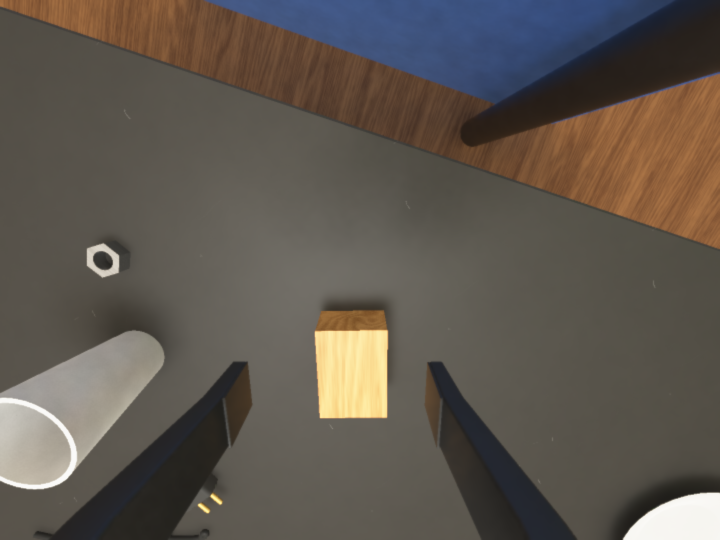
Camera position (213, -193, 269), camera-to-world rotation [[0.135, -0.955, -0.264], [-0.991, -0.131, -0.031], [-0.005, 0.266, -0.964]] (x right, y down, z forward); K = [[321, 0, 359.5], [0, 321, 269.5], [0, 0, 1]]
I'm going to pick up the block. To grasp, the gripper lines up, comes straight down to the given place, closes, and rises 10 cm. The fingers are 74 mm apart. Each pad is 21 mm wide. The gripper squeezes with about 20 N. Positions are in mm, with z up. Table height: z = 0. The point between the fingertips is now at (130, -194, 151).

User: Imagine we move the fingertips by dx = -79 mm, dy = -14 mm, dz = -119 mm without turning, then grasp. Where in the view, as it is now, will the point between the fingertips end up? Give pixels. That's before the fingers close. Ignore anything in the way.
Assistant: (352, 381)

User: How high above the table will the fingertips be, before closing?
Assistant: 32 mm

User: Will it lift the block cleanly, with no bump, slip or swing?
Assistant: Yes

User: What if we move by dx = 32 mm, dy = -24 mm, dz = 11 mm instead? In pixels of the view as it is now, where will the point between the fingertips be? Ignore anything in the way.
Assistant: (410, 334)

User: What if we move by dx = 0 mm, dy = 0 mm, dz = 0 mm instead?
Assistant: (338, 383)

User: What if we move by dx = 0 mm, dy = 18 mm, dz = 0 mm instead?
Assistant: (295, 378)

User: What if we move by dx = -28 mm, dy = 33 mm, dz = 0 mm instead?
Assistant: (257, 429)

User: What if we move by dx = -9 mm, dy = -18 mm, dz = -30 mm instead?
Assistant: (373, 368)

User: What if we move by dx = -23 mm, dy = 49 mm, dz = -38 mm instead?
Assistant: (250, 367)

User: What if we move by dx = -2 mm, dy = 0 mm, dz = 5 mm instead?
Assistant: (336, 395)

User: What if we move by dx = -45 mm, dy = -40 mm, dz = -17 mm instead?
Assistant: (407, 448)
